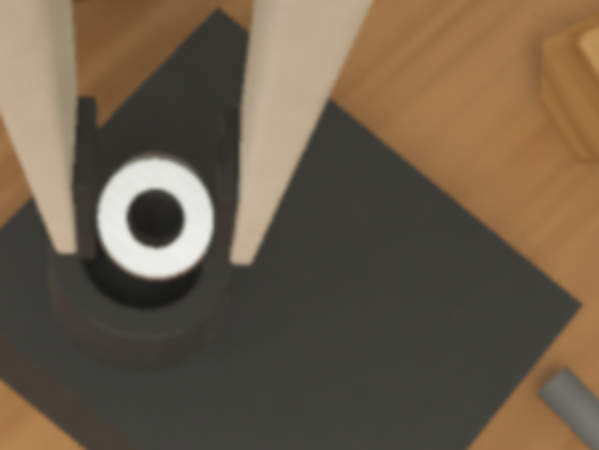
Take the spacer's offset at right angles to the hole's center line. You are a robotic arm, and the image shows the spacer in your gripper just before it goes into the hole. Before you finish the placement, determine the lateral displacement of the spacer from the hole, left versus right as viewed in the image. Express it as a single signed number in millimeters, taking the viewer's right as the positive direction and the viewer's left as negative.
+0.9 mm
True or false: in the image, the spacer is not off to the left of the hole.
True
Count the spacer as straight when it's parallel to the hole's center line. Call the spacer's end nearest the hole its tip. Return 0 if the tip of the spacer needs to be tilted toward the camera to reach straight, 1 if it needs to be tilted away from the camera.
0
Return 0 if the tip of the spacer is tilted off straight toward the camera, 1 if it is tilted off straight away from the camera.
1
